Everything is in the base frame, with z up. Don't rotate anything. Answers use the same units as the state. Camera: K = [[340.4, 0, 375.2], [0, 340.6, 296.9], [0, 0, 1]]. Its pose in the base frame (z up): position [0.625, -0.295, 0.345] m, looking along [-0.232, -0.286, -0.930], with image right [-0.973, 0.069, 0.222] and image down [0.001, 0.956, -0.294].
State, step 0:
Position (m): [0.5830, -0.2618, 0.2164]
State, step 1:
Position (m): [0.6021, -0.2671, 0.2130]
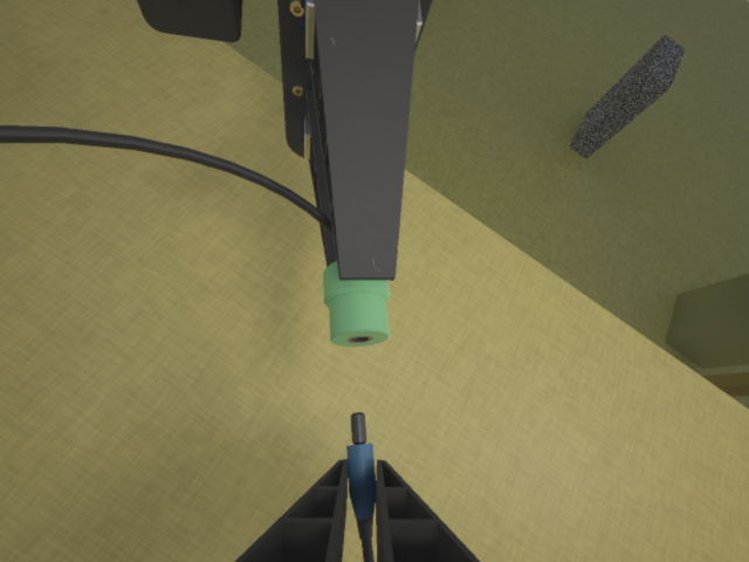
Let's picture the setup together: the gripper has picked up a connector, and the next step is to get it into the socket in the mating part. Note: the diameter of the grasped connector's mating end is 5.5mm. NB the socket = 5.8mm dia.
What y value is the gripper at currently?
-0.2671 m
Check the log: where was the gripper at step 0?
[0.5830, -0.2618, 0.2164]
